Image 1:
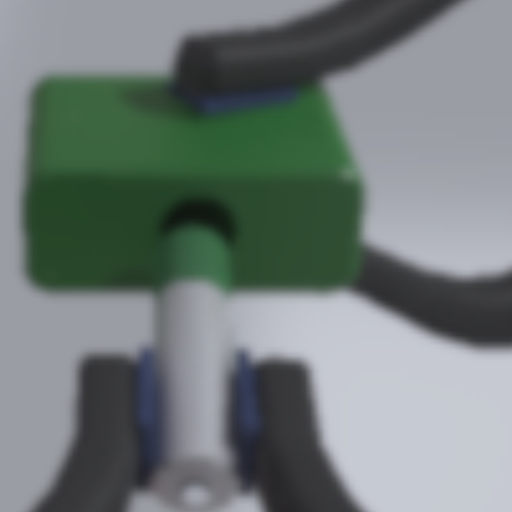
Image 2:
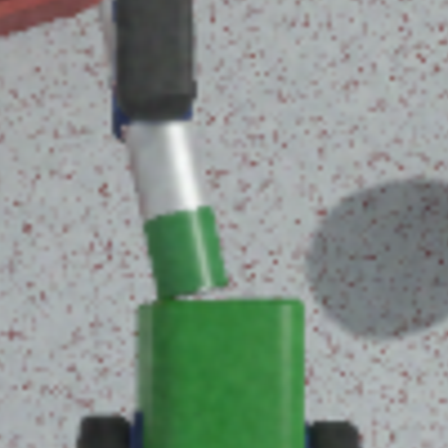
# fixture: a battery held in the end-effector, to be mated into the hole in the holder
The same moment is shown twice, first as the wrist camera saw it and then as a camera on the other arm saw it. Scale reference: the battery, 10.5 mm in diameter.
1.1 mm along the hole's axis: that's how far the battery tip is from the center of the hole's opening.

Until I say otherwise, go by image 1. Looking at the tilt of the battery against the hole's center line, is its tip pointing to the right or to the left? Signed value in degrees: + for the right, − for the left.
4
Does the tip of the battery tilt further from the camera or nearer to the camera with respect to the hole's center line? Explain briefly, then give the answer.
Tip at (190, 255)
30 mm back along its center line: (193, 404)
If it were straight, that would be at (206, 368)
The difference has a component of 37.2 px further from the camera
At about 6.75 px/mm, that's 37.2 / 6.75 = 5.5 mm
Its tail end leans asin(5.5 / 30) = 11° that way, so its tip points nearer to the camera
Answer: Nearer
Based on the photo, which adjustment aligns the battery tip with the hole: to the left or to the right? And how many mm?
1.5 mm right
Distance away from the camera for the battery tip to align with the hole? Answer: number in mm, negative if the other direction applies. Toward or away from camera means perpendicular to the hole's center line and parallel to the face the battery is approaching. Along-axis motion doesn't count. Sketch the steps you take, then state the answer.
Image 1: tip at (190, 255), hole at (197, 231)
Image 2: tip at (193, 294), hole at (216, 301)
Let g be the gap along the axis, d the offset away from image 1's camera, and s the offset to the right in image 1
s ≈ -1.5 mm
In image 1 it looks 3.2 mm out along the axis: 0.46 g + 0.89 d + 0.01 s = 3.2
In image 2 it looks 1.1 mm out along the axis: 1.0 g + 0.01 s = 1.1
Solving: g = 1.1 mm, d = 3.0 mm
Answer: -3.0
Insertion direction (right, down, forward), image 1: [0.04, -0.49, 0.87]
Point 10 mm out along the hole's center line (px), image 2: (216, 232)
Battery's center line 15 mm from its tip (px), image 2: (172, 193)
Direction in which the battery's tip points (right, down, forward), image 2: [0.21, 0.98, 0.02]
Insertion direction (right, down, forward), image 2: [0.01, 1.00, 0.06]
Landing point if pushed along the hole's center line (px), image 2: (193, 301)
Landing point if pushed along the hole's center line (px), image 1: (190, 252)
